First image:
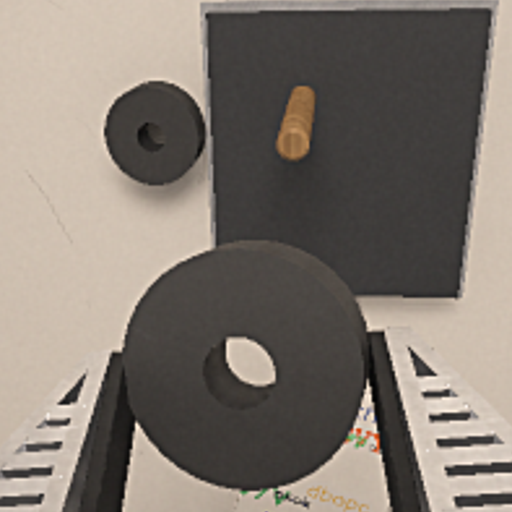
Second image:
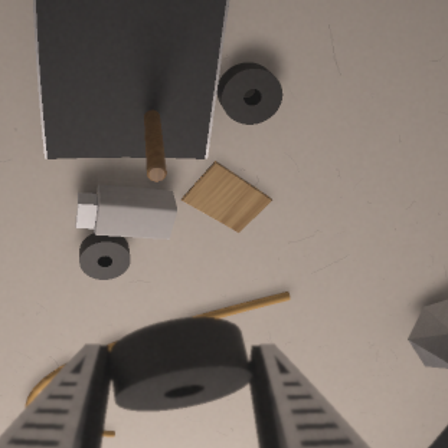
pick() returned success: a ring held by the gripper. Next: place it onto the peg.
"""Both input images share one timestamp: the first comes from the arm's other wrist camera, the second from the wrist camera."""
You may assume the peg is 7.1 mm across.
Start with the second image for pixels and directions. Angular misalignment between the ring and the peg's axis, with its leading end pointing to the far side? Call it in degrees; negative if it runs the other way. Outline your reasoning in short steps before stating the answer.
If it were straight, the ring would be seen about 53° from end-on
It's seen about 69° from end-on
Its rear end leans 69 - 53 = 16° to the far side, so its leading end points to the near side
So: -16
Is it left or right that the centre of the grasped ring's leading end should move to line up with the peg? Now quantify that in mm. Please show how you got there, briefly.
Leading end at [175, 346], peg at [156, 174]
Gap along the axis ≈ 81.0 mm
Pushed straight on, it lands at [157, 159]
Its miss has a component of 2.1 px right
Scale that way ≈ 2.89 px/mm
Offset = 2.1 / 2.89 = 0.7 mm
So: Left, 0.7 mm
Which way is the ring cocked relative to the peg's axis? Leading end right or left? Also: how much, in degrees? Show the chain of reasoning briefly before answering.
Leading end at [175, 346]
10 mm back along its center line: [184, 391]
If it were straight, that would be at [179, 386]
The difference has a component of 4.3 px right
At about 4.92 px/mm, that's 4.3 / 4.92 = 0.9 mm
Its rear end leans asin(0.9 / 10) = 5° that way, so its leading end points left
So: Left, 5°
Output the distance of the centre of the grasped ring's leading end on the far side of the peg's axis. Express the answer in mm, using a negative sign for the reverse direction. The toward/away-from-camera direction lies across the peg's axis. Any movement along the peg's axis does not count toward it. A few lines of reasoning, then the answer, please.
The second image: leading end at [175, 346], peg at [156, 174]
The first image: leading end at [257, 352], peg at [292, 145]
Let g be the gap along the axis, d the offset away from the second image's camera, and s the offset to the right in the second image
s ≈ 0.7 mm
In the second image it looks 36.2 mm out along the axis: 0.51 g + 0.86 d = 36.2
In the first image it looks 25.8 mm out along the axis: 0.25 g - 0.91 d + 0.32 s = 25.8
Solving: g = 80.9 mm, d = -5.9 mm
So: -5.9
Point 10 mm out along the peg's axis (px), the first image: [289, 157]
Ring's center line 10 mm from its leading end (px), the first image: [239, 373]
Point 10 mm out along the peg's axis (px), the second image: [158, 189]
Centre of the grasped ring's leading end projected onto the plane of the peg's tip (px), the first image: [292, 173]
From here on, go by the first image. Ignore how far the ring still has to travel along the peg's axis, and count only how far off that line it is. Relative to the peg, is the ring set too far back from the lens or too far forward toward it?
Too far back from the lens, 6.0 mm.
